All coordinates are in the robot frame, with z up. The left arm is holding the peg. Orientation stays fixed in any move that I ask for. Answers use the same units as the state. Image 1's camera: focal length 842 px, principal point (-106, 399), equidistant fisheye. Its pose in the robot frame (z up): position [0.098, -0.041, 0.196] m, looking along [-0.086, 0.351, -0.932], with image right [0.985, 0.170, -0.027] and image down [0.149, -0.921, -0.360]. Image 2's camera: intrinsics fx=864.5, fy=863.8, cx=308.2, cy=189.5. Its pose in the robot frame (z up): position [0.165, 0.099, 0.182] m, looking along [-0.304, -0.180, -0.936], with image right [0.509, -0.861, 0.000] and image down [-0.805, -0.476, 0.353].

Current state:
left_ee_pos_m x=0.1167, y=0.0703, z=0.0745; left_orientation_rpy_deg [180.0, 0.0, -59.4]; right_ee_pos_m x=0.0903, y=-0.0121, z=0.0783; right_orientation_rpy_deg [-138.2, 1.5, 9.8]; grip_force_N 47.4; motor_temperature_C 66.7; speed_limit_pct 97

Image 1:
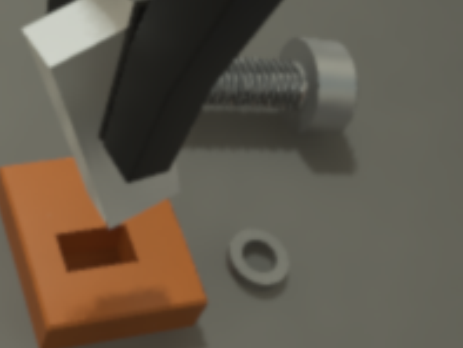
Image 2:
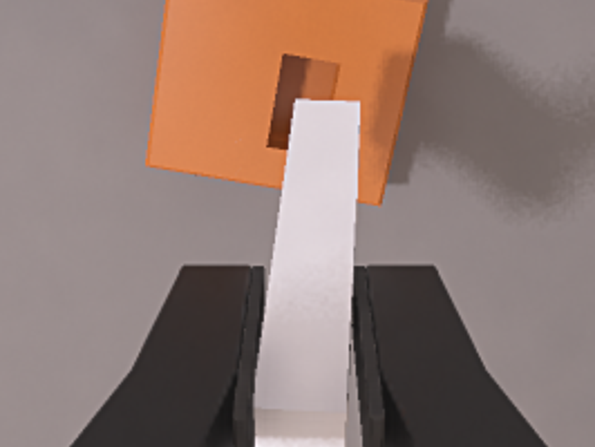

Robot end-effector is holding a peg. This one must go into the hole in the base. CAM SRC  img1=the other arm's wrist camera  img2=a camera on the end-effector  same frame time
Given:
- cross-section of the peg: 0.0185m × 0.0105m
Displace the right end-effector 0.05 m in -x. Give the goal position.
x=0.0403, y=-0.0121, z=0.0783

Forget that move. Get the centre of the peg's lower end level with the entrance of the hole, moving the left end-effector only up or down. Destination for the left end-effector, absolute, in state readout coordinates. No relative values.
x=0.1167, y=0.0703, z=0.0447
